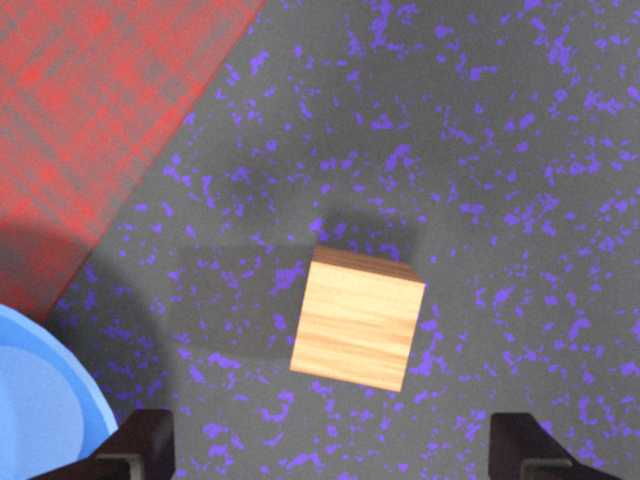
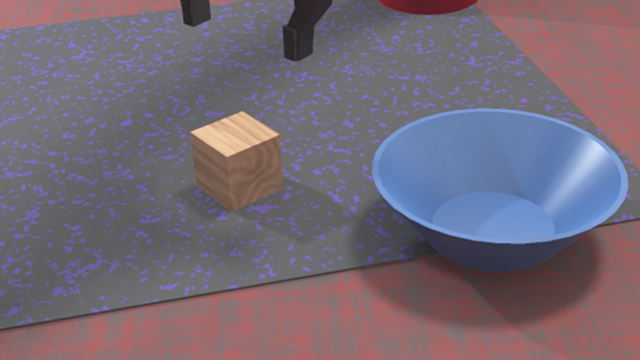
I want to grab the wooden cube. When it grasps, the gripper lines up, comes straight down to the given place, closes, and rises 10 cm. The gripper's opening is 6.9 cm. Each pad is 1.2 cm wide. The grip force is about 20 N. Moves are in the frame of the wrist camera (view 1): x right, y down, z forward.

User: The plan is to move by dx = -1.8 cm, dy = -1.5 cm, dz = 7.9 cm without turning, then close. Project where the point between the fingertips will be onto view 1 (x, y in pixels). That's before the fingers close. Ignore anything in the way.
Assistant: (277, 319)

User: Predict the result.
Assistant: A finger hits the wooden cube on the way in.

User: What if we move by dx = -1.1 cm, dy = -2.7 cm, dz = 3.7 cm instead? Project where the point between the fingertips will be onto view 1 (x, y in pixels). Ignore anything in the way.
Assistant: (291, 301)
